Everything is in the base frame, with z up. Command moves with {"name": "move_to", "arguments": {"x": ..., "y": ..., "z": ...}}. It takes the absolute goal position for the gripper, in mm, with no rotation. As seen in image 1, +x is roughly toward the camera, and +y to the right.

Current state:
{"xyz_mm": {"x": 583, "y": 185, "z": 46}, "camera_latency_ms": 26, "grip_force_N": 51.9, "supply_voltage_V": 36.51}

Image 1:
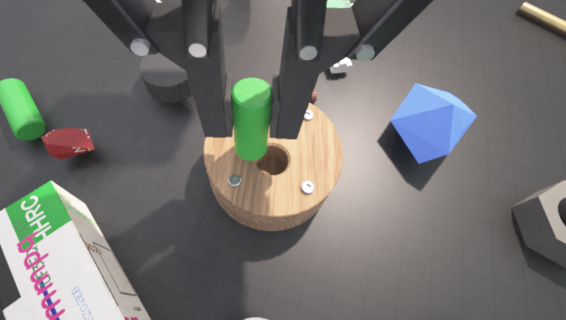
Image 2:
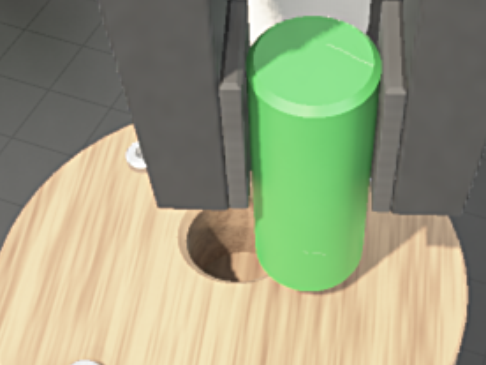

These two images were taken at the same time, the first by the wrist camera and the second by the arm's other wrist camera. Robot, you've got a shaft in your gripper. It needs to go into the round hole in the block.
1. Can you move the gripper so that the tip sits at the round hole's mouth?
{"name": "move_to", "arguments": {"x": 586, "y": 195, "z": 43}}
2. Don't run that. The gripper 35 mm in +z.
{"name": "move_to", "arguments": {"x": 583, "y": 185, "z": 81}}
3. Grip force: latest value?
51.9 N
